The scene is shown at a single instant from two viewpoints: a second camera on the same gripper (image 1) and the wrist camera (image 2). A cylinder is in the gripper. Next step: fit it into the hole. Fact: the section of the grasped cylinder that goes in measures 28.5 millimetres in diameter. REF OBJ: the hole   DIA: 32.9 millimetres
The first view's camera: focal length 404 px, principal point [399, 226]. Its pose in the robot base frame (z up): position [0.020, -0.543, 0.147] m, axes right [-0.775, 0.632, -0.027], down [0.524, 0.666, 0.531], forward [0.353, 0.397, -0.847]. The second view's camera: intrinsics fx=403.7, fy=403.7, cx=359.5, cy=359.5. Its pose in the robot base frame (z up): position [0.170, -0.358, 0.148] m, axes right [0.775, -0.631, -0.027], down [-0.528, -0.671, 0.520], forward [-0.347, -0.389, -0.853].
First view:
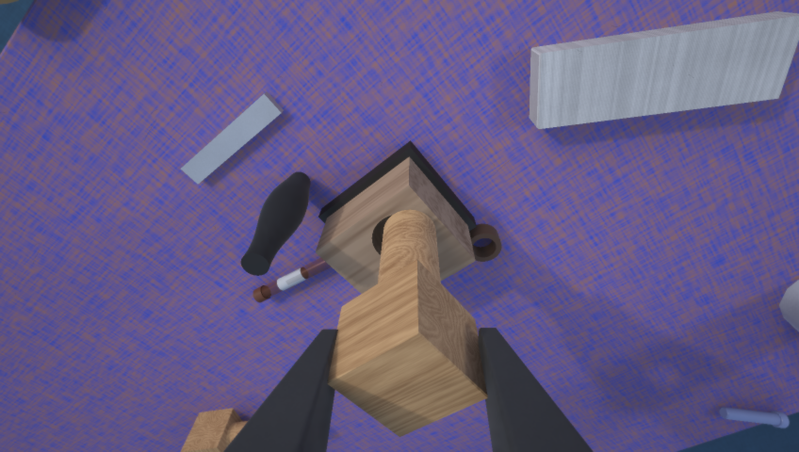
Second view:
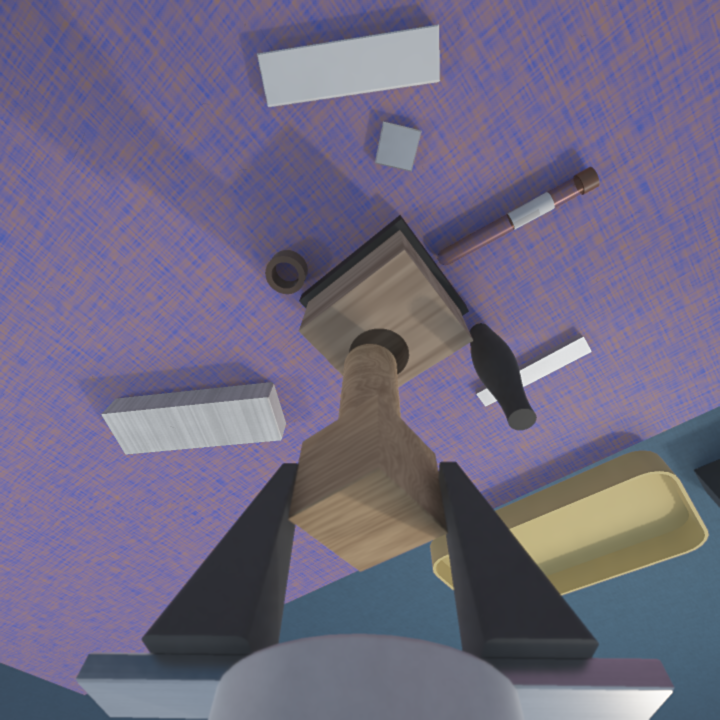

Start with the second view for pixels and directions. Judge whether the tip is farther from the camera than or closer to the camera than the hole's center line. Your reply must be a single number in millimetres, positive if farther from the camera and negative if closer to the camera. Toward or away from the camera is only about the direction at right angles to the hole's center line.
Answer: +6
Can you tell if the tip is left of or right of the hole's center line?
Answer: Left
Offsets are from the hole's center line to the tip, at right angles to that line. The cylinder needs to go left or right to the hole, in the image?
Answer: Right
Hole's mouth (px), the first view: [401, 239]
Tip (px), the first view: [409, 232]
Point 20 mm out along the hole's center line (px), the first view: [400, 261]
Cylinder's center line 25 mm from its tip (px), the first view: [409, 259]
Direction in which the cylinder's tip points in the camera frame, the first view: [0.03, -0.52, 0.85]
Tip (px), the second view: [370, 366]
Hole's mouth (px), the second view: [378, 355]
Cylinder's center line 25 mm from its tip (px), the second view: [369, 394]
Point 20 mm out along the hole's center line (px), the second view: [379, 375]
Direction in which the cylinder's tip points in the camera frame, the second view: [0.03, -0.53, 0.85]
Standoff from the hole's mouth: 2 mm
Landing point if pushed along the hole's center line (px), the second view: [370, 364]
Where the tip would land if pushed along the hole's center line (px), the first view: [409, 230]
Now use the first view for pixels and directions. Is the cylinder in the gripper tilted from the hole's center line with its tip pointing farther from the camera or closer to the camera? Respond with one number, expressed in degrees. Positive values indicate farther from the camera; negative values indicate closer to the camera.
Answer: +1
